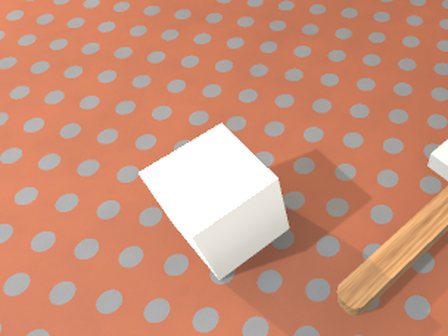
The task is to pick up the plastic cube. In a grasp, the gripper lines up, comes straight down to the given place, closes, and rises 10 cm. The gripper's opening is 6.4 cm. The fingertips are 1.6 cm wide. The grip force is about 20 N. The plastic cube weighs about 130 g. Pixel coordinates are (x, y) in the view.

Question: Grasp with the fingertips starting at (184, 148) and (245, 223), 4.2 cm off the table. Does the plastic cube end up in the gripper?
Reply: Yes
